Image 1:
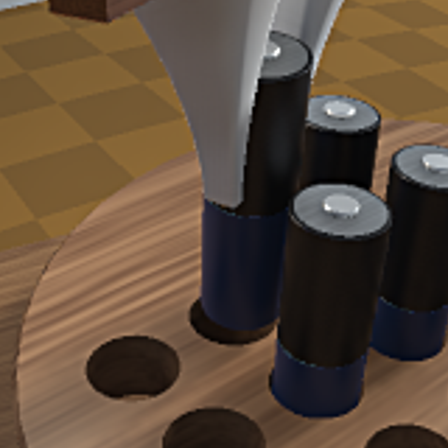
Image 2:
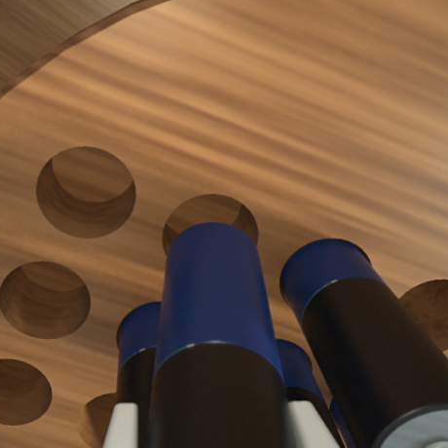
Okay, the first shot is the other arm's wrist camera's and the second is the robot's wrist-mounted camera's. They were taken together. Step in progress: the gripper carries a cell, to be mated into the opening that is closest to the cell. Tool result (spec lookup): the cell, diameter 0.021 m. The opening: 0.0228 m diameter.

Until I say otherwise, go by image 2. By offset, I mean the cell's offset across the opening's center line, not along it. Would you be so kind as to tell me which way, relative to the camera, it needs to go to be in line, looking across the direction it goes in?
Toward the camera
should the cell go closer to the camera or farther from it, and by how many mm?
closer to the camera, 2 mm
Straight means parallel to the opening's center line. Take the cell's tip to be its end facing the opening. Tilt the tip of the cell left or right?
Left
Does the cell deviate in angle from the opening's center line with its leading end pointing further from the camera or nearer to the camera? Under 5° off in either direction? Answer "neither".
neither
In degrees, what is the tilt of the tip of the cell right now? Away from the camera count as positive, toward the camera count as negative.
-2.1°
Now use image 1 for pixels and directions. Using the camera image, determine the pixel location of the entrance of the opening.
[233, 315]
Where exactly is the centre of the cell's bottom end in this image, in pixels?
[242, 300]
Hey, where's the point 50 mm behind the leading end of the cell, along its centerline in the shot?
[254, 135]
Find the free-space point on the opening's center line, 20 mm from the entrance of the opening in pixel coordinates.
[235, 252]
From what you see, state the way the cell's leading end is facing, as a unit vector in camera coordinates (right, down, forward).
[-0.03, 0.63, 0.77]
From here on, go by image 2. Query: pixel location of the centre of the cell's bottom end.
[212, 261]
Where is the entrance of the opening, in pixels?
[210, 238]
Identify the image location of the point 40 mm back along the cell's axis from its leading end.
[218, 412]
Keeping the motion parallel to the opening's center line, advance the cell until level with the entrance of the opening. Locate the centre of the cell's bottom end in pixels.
[209, 247]
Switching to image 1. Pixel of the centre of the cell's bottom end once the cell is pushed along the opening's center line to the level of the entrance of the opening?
[241, 319]
